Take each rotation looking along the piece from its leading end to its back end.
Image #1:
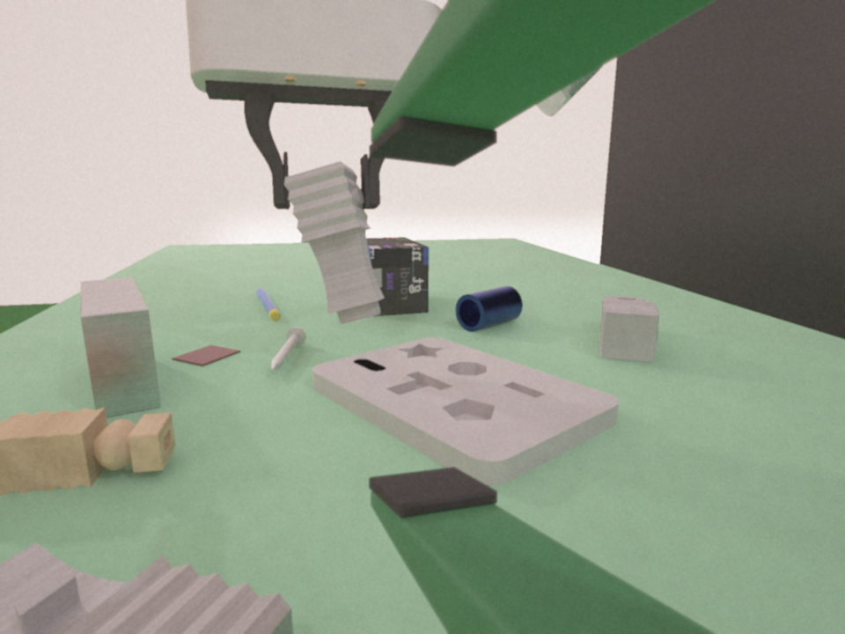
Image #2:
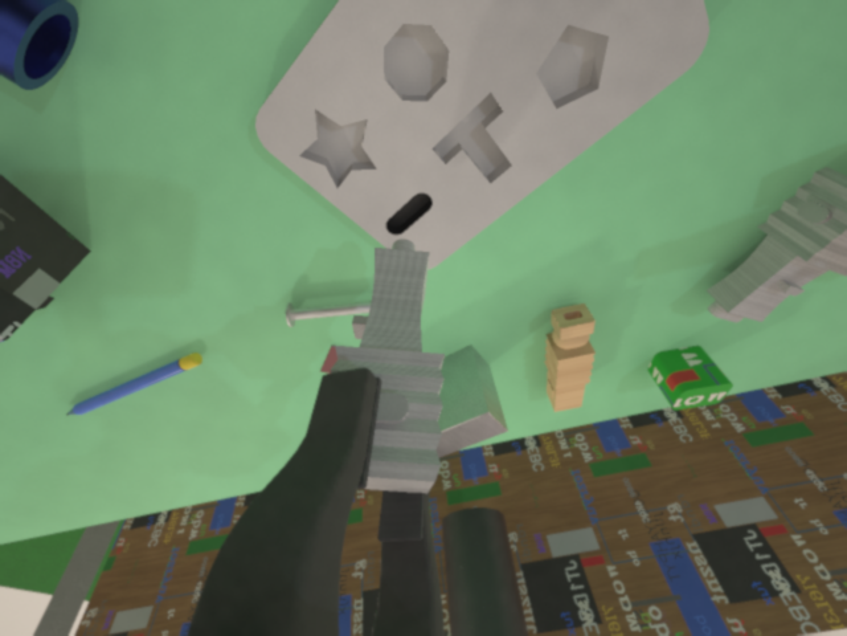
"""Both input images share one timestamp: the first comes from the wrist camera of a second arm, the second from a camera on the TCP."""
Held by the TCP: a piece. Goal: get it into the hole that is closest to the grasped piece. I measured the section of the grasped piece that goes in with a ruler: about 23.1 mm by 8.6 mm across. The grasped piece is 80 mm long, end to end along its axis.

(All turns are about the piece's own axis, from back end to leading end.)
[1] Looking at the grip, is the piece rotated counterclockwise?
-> yes
